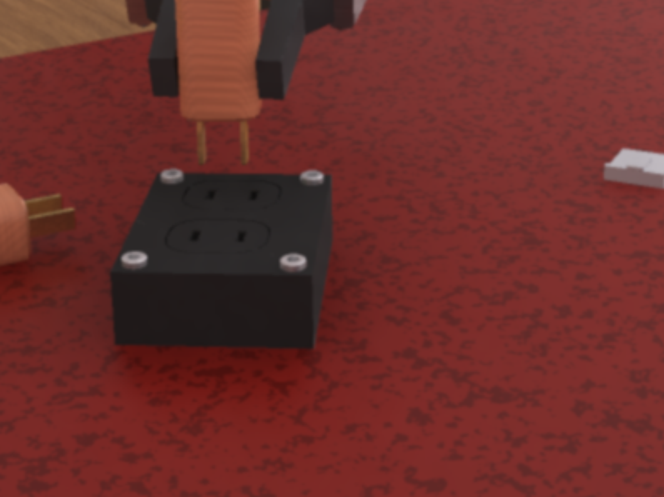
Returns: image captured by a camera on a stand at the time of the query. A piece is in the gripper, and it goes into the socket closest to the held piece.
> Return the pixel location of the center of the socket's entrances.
[232, 194]
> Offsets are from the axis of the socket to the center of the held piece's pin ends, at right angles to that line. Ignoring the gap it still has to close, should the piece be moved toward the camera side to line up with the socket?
Yes
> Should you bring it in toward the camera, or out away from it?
In toward the camera
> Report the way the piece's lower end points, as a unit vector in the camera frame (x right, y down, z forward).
[0.02, 0.96, 0.26]
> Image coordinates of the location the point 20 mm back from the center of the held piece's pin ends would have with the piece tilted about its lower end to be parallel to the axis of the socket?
[221, 98]
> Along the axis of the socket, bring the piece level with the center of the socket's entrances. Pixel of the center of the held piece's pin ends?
[224, 189]
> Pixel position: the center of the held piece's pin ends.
[223, 162]
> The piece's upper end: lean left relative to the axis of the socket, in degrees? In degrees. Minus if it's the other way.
0
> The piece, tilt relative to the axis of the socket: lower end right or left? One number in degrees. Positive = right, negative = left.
0
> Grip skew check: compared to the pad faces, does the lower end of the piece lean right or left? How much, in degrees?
0°
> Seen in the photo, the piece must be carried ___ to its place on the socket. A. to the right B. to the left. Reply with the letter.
A
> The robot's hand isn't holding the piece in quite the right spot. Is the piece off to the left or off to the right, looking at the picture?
It's off to the left.
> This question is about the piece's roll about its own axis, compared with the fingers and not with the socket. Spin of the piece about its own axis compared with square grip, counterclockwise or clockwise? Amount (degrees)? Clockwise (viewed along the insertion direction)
5° counterclockwise
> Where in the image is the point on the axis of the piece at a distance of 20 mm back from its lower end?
[221, 97]
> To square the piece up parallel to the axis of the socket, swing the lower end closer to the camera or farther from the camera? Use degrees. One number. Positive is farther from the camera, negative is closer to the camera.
2
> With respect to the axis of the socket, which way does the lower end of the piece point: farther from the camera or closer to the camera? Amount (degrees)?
2° closer
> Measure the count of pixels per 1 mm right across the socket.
3.4
